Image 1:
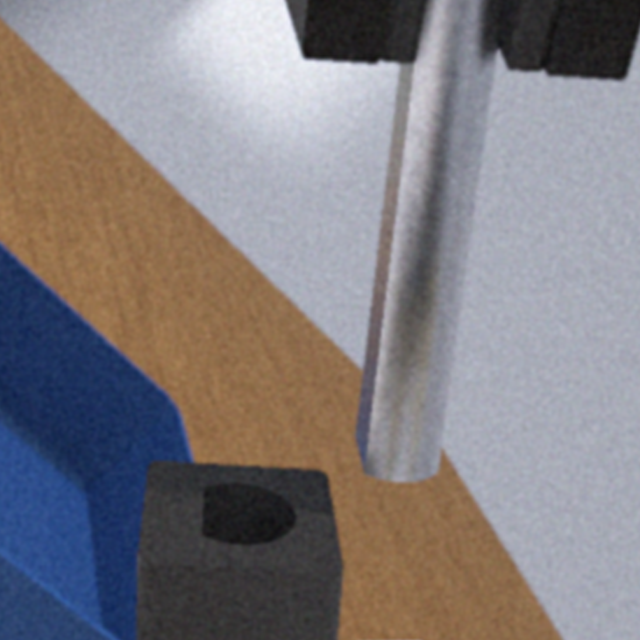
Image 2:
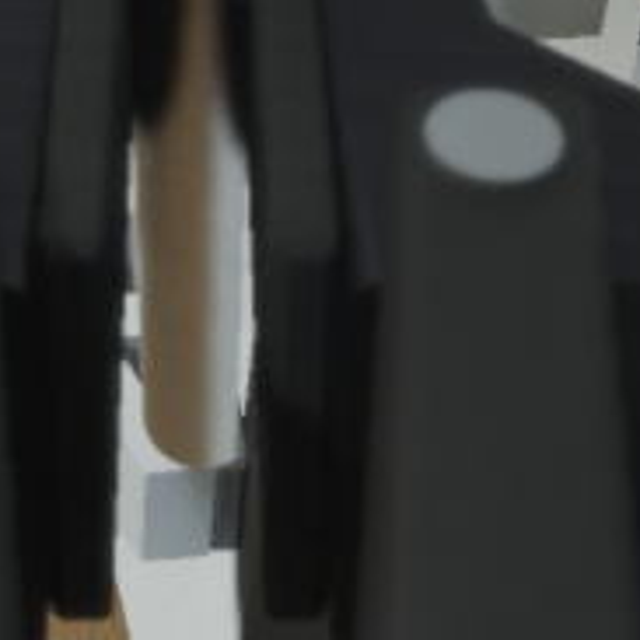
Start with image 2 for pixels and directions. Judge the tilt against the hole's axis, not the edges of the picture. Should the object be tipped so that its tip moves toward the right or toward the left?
Its tip should move toward the left.
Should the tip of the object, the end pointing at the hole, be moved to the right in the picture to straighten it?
No
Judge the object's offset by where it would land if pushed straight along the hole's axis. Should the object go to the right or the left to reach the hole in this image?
The right
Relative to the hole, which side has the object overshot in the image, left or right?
Left
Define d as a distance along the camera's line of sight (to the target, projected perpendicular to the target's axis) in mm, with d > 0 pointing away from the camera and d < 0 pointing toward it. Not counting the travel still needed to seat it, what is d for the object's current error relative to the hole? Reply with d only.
-5.4
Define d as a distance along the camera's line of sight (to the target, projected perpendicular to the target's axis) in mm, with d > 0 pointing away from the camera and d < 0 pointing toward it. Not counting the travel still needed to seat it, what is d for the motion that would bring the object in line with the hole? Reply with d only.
5.4
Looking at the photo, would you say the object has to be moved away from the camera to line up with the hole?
Yes
